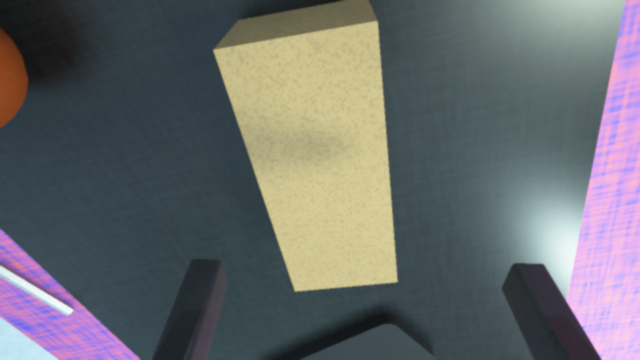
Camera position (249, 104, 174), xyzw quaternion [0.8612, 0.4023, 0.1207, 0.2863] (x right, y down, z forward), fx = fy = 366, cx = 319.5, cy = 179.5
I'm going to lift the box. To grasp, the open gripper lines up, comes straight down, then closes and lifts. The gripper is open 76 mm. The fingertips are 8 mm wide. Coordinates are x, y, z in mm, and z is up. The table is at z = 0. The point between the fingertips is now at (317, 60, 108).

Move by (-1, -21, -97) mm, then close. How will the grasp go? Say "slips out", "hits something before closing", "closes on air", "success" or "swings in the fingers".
success

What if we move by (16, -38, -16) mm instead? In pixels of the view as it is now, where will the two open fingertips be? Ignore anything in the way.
(200, 302) and (406, 305)

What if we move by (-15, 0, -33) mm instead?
(213, 168) and (445, 170)

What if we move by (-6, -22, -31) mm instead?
(191, 220) and (403, 222)

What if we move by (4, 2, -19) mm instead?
(251, 227) and (493, 230)

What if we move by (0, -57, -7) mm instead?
(123, 322) and (340, 326)
